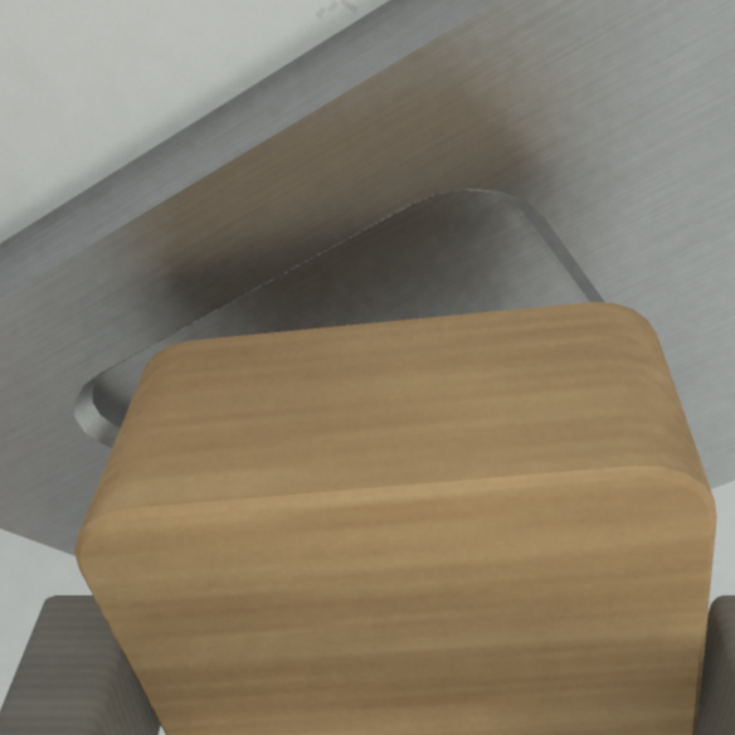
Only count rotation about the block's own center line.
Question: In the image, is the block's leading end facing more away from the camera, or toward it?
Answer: away
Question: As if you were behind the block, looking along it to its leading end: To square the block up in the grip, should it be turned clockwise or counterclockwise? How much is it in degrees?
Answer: clockwise, 7°
